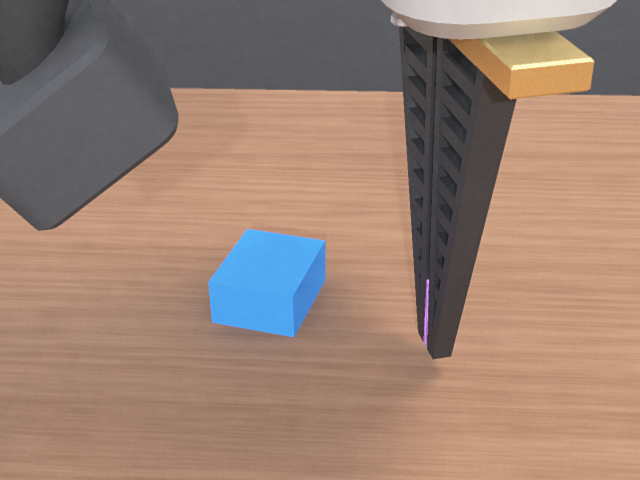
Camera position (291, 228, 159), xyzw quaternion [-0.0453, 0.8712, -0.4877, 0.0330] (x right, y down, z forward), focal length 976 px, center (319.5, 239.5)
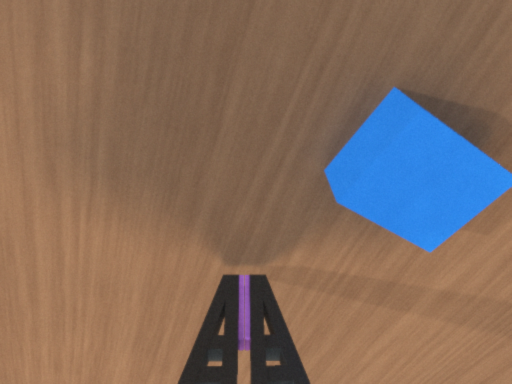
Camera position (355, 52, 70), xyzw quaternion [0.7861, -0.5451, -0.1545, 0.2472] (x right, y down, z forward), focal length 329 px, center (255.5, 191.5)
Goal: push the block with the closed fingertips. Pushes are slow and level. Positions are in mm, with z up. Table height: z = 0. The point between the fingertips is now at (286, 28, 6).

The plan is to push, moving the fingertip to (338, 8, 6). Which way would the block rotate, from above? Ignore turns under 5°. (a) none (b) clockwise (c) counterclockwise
b
